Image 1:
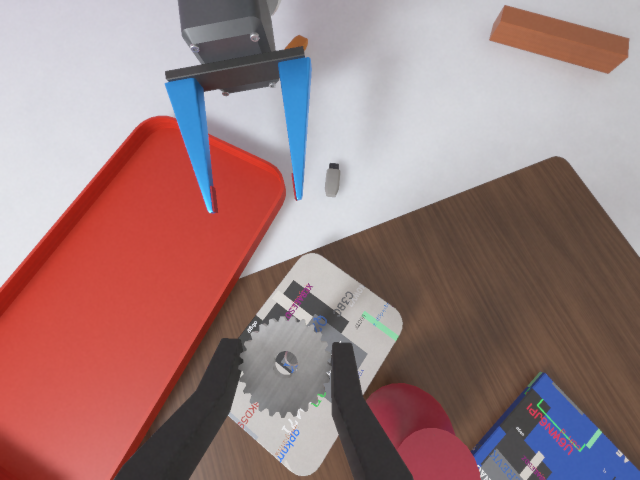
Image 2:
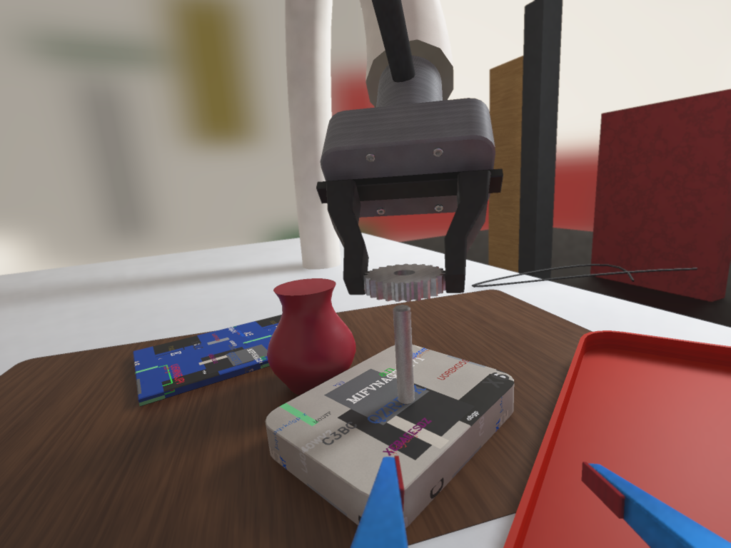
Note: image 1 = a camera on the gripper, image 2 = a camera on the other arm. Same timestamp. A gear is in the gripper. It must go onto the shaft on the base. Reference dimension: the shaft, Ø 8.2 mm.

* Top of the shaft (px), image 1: (293,356)
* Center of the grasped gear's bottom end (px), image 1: (287,361)
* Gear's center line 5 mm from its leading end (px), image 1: (286,363)
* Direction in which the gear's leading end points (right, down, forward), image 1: [-0.02, 0.28, 0.96]
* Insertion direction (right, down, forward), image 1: [-0.02, 0.28, 0.96]
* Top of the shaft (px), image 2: (401,307)
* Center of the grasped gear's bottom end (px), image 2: (404,289)
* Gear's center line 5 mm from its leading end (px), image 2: (404,278)
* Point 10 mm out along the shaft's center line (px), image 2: (400,286)
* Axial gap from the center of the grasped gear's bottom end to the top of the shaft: 8 mm
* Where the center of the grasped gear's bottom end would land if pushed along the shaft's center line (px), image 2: (405,306)
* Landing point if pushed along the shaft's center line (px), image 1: (289,358)
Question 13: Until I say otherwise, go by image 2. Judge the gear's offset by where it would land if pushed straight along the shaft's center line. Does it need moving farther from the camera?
No.
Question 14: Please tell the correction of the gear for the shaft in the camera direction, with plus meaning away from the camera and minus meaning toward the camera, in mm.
-1 mm
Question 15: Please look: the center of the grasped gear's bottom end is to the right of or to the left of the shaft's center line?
Right
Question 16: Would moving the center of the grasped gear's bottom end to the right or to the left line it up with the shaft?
Left
